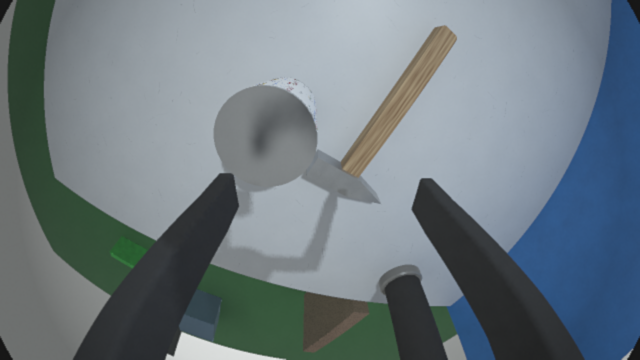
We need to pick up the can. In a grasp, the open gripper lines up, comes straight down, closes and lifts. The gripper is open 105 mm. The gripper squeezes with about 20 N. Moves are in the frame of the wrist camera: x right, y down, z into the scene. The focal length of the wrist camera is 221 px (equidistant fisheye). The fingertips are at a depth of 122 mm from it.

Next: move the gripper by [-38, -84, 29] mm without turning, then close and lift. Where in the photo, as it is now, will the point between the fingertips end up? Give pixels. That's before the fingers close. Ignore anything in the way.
[275, 77]

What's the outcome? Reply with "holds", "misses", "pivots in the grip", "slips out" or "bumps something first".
slips out
